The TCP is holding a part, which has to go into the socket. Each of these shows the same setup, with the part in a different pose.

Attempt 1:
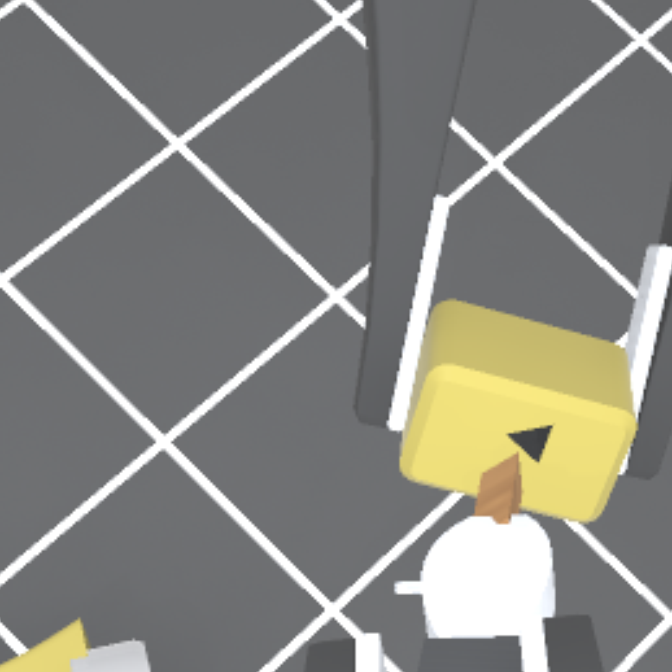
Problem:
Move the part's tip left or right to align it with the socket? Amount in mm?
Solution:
Right, 3.0 mm
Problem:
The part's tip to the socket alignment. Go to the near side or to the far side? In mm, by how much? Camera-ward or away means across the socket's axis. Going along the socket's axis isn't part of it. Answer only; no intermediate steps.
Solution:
Far side, 3.2 mm

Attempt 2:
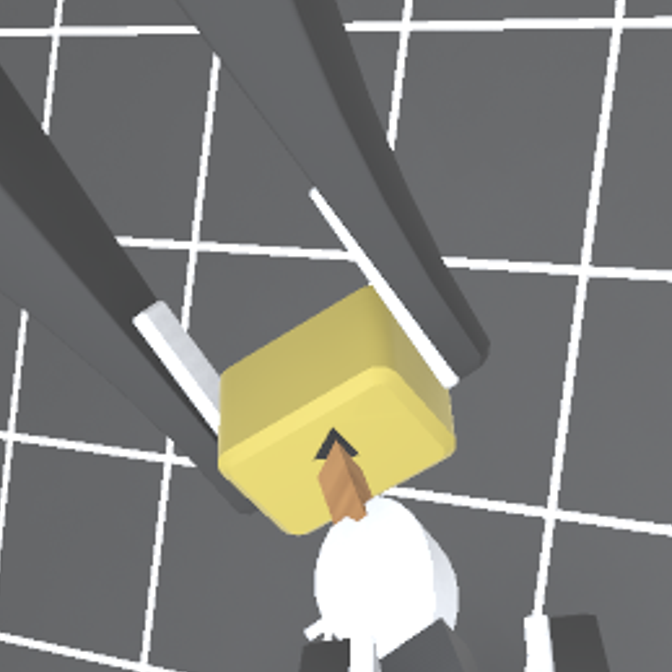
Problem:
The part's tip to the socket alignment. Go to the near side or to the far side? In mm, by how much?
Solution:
Far side, 8.5 mm

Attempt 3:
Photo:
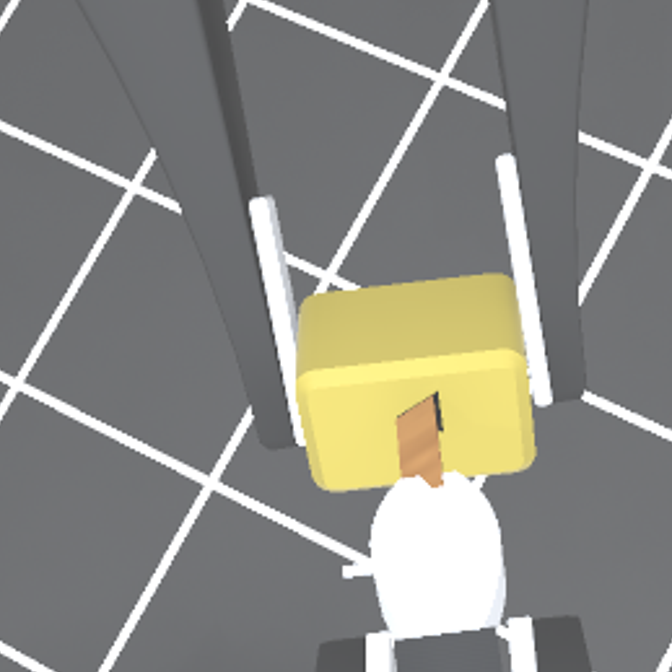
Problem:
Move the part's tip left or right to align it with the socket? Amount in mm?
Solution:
Right, 0.5 mm
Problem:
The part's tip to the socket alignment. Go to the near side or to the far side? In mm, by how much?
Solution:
Far side, 1.3 mm

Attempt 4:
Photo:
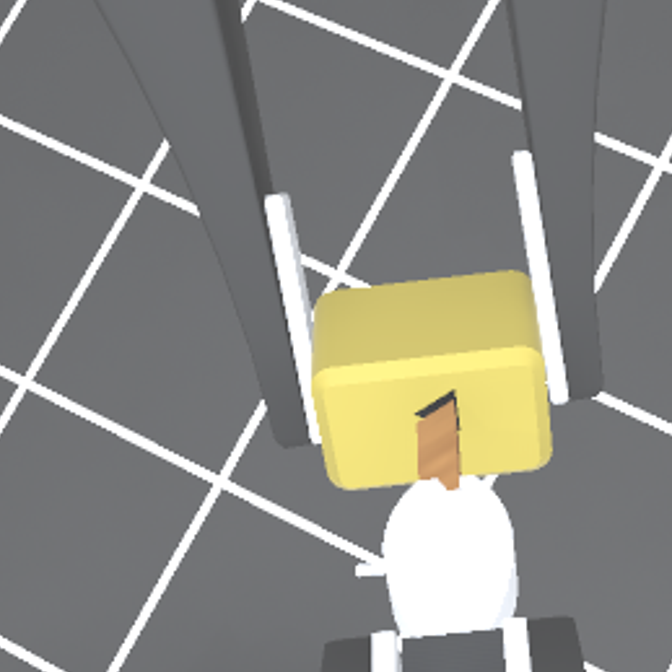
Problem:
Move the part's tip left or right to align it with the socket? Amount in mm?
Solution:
0.0 mm
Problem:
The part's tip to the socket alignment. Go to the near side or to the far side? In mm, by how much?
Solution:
0.0 mm

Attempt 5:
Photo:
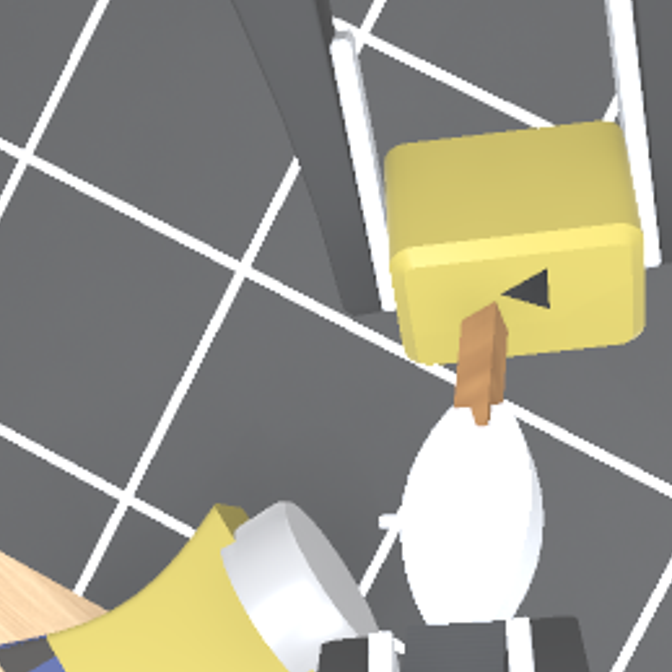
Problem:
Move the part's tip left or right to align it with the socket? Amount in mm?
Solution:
Right, 4.9 mm
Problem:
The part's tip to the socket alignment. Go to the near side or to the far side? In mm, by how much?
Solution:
Near side, 2.4 mm

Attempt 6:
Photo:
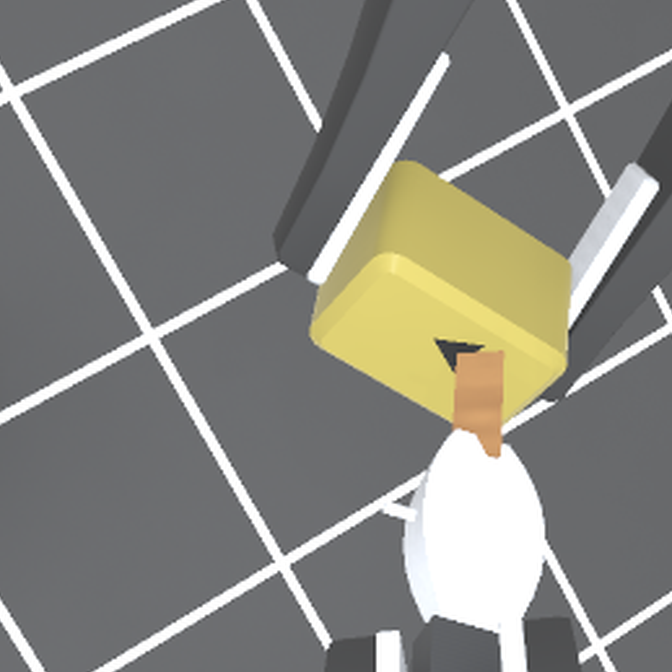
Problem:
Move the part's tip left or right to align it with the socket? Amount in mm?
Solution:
Left, 2.9 mm
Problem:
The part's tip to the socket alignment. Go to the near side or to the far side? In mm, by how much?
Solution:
Far side, 4.5 mm

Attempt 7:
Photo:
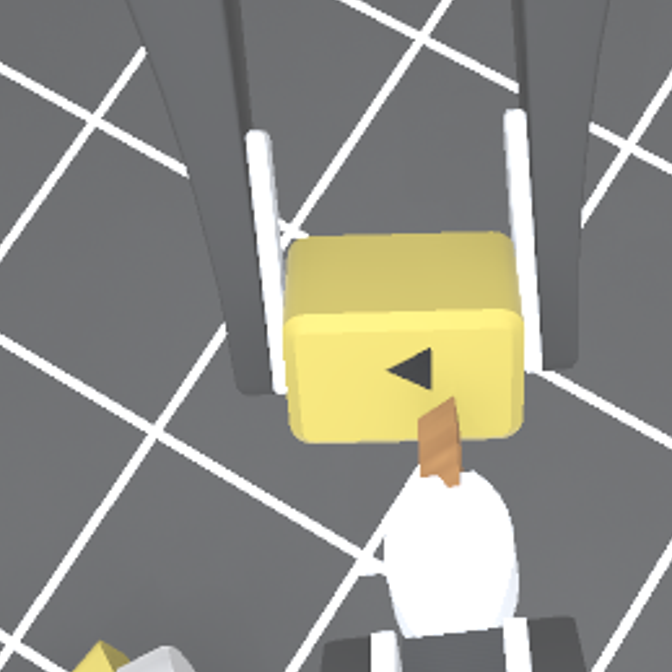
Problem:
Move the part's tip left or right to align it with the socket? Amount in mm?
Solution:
Left, 2.9 mm
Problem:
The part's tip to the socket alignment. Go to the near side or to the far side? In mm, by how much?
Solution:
Near side, 6.3 mm

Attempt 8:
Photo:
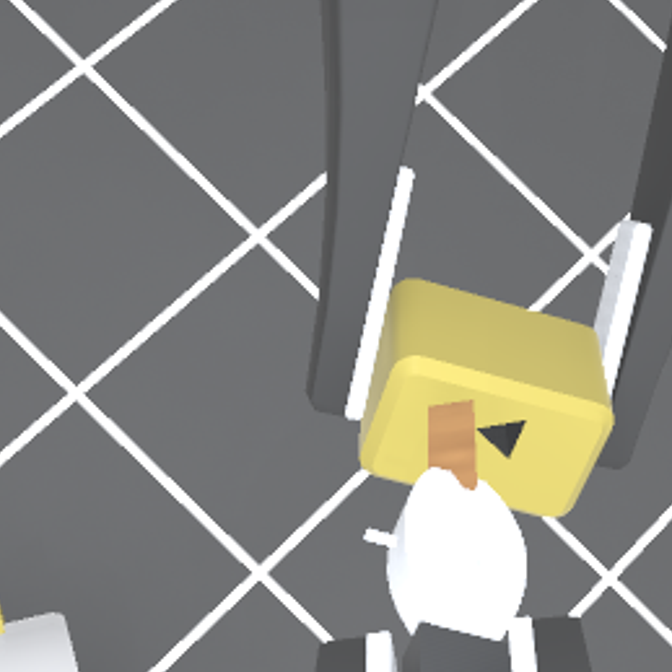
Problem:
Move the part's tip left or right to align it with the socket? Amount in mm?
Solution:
Right, 5.6 mm
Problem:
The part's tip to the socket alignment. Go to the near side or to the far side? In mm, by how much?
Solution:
Far side, 4.0 mm
